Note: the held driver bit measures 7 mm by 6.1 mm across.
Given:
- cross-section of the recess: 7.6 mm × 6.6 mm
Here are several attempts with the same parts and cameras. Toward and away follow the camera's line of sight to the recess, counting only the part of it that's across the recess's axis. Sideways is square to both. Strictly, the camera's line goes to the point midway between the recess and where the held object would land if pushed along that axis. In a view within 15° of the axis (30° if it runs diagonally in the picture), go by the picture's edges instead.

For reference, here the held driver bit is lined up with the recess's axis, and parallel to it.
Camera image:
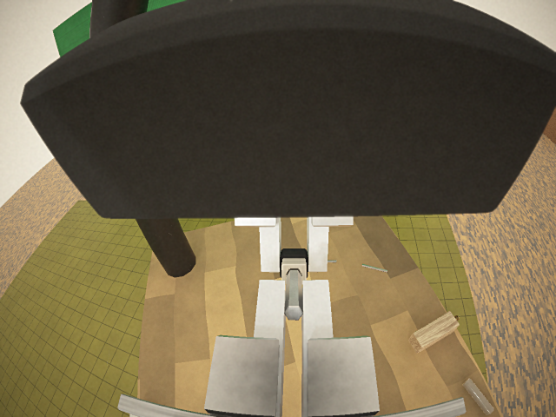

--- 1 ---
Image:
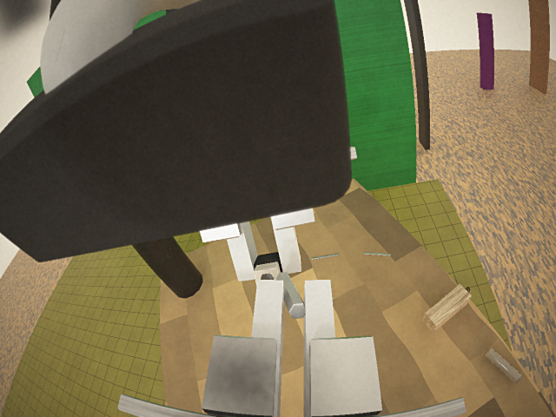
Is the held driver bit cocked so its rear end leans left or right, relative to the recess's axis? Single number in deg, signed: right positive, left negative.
10.1
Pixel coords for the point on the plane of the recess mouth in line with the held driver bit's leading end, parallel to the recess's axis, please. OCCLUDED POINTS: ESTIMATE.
x=283, y=276

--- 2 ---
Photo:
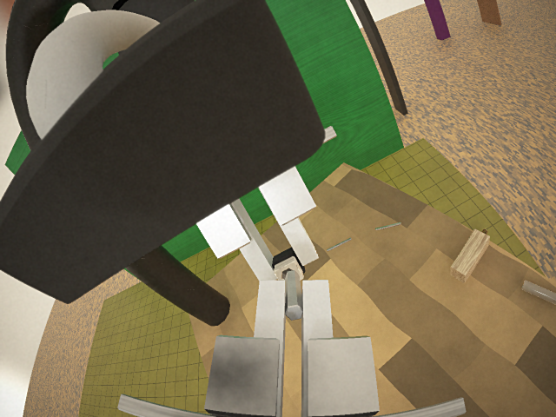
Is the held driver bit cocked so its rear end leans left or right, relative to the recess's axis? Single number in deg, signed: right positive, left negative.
0.0
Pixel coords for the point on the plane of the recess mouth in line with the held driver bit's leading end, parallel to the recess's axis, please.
x=291, y=272

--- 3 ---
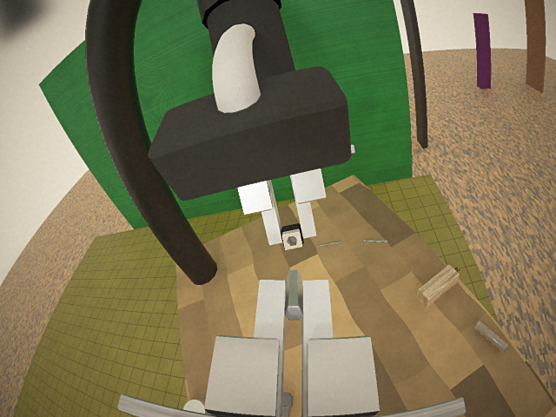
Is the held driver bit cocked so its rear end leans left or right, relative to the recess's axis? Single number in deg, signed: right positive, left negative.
0.0
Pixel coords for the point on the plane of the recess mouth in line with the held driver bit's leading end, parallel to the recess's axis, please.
x=294, y=245

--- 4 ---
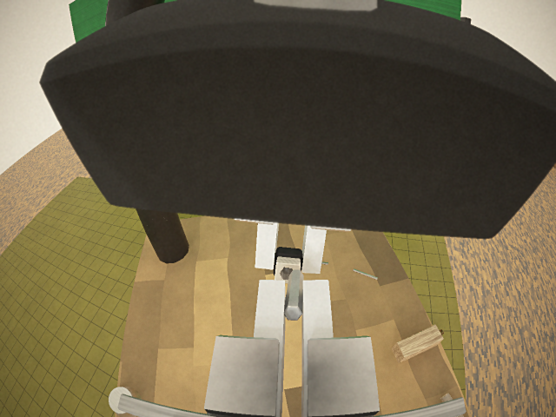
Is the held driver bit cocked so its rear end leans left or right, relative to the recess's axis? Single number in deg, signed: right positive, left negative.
-2.4
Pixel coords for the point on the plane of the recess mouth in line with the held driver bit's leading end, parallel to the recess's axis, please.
x=296, y=273

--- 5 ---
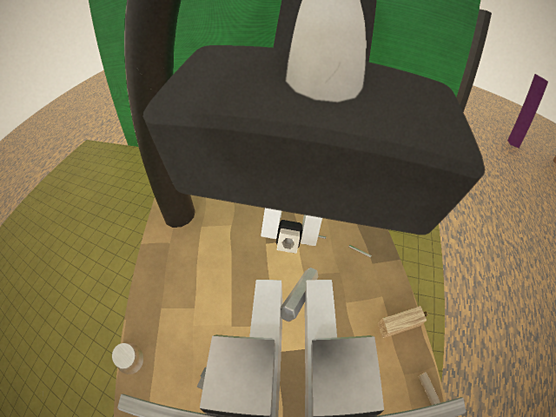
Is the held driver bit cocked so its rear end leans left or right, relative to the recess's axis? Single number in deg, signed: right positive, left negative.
-16.1
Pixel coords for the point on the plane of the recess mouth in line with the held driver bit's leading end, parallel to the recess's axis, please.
x=310, y=249

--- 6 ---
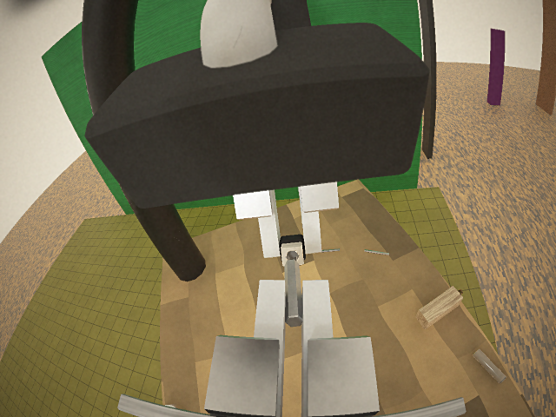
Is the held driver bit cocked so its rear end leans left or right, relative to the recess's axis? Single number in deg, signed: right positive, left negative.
2.5
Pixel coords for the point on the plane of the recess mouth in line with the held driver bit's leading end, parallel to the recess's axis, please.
x=292, y=251

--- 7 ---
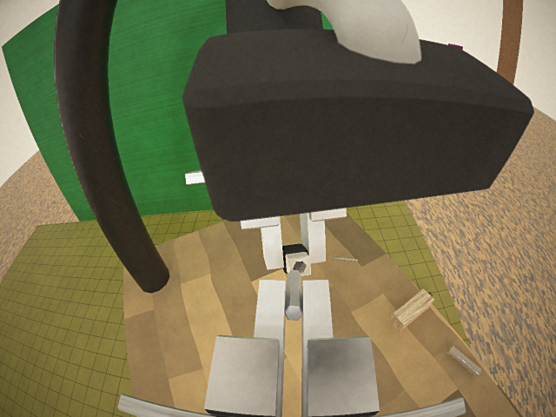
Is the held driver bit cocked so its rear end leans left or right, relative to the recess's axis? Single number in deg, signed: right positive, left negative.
-10.0
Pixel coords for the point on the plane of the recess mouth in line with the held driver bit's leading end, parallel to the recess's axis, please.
x=289, y=266
